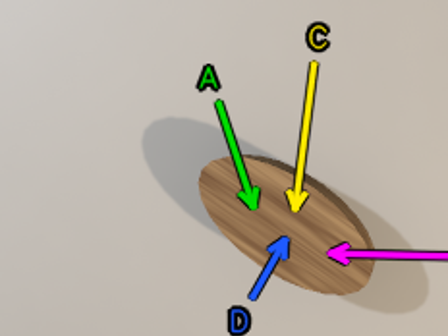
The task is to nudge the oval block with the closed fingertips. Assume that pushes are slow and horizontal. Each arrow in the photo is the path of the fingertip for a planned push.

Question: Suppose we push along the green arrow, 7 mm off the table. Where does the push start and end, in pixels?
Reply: From [218, 102] to [253, 206]

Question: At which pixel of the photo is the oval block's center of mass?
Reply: [292, 224]

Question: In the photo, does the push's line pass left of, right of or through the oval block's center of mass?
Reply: Left of it

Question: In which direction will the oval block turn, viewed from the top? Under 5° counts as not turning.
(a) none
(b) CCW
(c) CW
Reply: b
